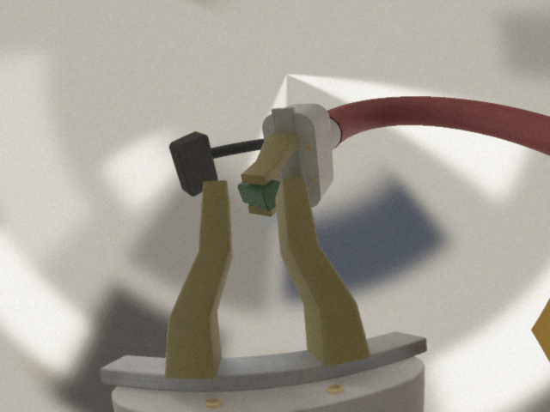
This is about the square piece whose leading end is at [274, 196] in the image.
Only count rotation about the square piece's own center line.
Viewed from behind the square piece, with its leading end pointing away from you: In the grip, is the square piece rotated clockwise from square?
Yes
